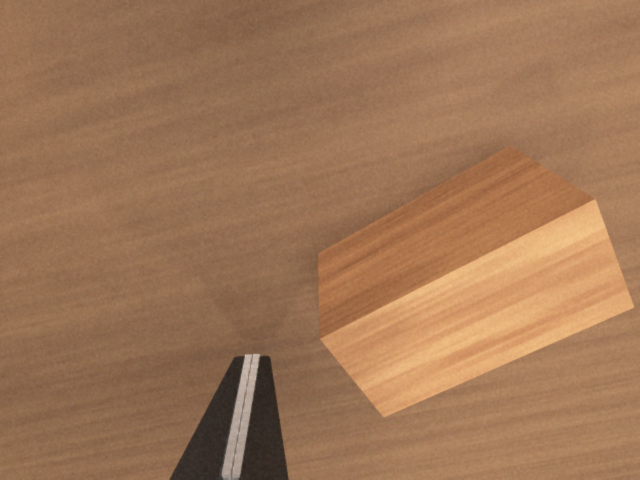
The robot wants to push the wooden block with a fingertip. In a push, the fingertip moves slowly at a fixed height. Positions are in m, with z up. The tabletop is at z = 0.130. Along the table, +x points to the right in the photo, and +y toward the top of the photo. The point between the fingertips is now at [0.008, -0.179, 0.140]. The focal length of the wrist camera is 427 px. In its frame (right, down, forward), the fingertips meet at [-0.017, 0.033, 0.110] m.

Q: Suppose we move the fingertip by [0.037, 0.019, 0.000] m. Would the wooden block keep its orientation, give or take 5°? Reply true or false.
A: false

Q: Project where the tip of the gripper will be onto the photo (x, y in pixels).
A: [402, 305]

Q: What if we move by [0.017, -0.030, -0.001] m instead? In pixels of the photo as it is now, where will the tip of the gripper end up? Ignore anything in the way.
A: [321, 440]

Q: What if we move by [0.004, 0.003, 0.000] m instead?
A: [268, 358]
